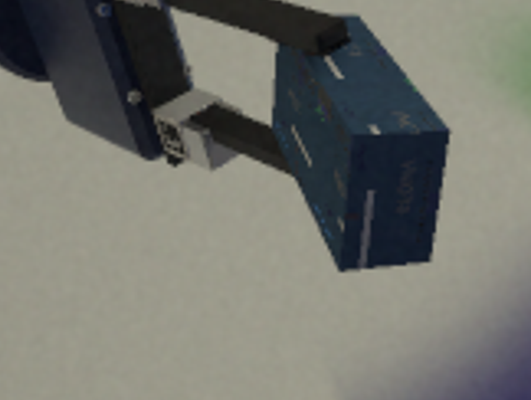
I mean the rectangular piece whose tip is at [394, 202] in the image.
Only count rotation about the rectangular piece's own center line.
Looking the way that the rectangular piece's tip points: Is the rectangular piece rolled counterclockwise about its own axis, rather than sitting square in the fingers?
Yes
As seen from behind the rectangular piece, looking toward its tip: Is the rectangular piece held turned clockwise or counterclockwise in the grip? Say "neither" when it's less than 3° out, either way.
Counterclockwise
